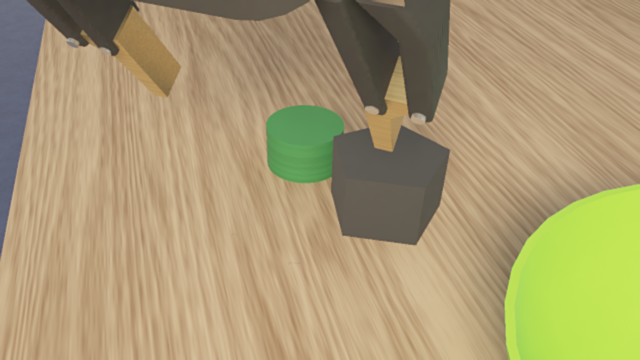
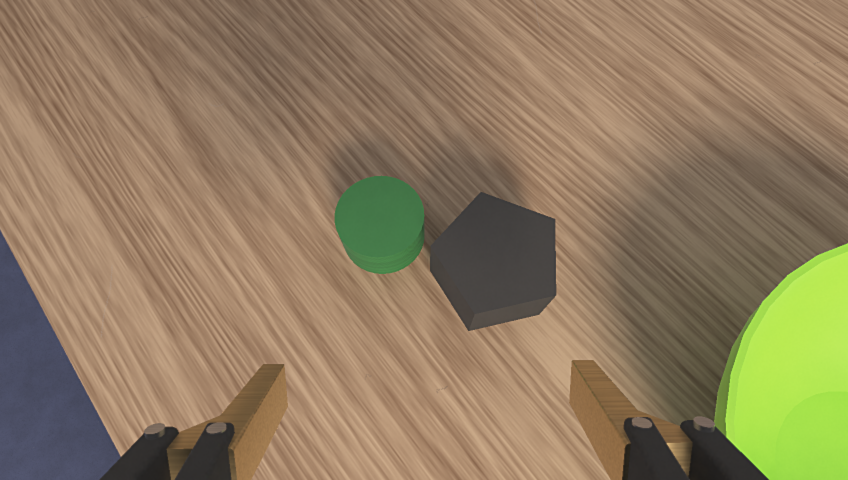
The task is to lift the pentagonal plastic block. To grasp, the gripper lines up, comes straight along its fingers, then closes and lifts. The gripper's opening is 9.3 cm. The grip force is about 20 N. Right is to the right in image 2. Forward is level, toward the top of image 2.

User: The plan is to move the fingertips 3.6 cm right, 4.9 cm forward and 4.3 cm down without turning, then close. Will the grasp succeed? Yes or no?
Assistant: No

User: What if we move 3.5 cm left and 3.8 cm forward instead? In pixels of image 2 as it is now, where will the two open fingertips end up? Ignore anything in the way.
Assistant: [198, 276] and [458, 272]

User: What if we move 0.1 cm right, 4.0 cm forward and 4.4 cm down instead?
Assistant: [325, 302] and [536, 299]

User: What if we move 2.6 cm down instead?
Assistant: [305, 393] and [551, 389]
